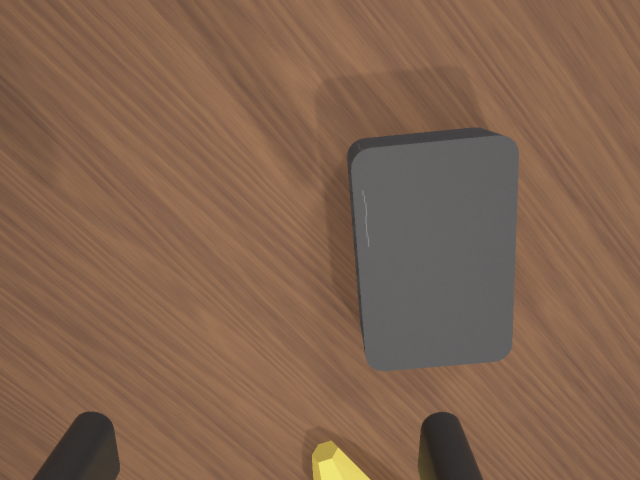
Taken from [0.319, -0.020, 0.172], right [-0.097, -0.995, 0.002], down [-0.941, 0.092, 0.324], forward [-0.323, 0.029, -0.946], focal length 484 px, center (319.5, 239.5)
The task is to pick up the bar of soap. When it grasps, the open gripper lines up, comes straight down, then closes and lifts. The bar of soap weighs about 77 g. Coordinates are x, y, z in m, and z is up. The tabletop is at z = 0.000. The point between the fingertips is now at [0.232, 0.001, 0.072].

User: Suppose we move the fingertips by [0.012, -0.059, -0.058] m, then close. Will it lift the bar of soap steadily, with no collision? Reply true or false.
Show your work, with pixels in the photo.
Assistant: Open fingertips: [336, 286] and [550, 287]
Their height above the table: 0.015 m
Way in: clear.
The fingers overlap it by 0.009 m from their tips.
Width at the pads: 0.052 m
Once gripped, the pads press on it about 5° from head-on.
Weight: about 77 g
Center of mass: [429, 250], 0.012 m horizontally from the middle of where it's gripped
The pads can hold that.
Answer: true

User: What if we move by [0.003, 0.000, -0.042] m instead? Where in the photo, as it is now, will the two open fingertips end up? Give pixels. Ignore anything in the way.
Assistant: [166, 346] and [393, 346]

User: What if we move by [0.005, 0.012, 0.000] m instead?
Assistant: [68, 431] and [369, 431]

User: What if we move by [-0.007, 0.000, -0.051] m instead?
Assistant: [179, 355] and [391, 355]

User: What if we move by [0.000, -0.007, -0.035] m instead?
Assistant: [183, 362] and [419, 362]
